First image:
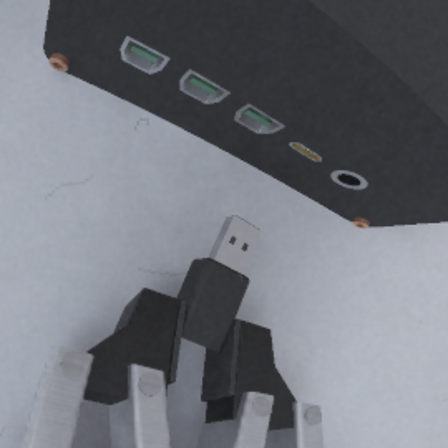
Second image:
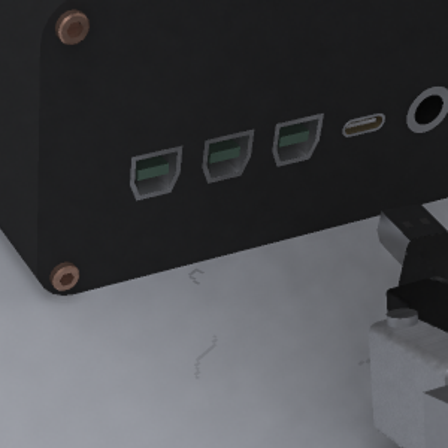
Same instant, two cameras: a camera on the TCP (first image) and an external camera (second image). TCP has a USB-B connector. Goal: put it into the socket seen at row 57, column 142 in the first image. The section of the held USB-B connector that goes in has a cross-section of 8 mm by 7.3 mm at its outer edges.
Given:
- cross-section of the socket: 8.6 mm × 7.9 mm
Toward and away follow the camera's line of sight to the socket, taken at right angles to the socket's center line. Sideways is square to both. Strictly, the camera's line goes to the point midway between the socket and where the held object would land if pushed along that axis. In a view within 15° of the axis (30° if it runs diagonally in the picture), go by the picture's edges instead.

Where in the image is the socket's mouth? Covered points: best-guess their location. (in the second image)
[155, 174]
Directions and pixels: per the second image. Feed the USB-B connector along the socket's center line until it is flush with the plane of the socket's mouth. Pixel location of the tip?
[331, 166]
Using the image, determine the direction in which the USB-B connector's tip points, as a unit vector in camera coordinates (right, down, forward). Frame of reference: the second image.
[-0.27, -0.60, 0.75]
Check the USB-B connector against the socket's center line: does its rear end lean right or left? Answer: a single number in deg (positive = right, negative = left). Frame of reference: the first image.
-5
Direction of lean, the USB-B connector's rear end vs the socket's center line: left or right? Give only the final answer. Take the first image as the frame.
Left
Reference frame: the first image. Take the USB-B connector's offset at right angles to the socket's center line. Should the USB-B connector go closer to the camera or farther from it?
Closer
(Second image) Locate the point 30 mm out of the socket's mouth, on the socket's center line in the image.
[238, 261]
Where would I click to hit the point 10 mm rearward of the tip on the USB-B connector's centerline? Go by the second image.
[424, 252]
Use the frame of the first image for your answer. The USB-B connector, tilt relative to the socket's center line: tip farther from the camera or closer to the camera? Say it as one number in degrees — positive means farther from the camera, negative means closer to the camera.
1
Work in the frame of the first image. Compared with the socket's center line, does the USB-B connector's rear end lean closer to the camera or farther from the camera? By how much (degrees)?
1° closer
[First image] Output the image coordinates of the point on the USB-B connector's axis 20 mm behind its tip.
[208, 300]
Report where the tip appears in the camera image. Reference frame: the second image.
[396, 222]
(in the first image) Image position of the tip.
[241, 223]
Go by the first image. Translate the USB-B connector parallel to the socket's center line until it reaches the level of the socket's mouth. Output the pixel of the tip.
[270, 147]
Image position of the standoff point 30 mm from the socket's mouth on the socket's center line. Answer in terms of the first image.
[76, 184]
